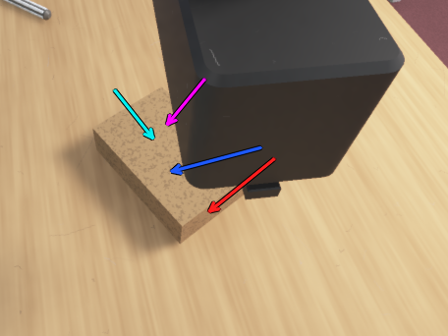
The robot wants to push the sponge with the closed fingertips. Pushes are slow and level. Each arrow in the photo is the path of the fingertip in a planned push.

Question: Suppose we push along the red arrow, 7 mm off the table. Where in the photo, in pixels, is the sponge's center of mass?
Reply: (170, 159)

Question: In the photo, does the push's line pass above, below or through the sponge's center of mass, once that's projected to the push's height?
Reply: Below it

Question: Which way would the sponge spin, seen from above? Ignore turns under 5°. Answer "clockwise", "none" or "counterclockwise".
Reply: clockwise
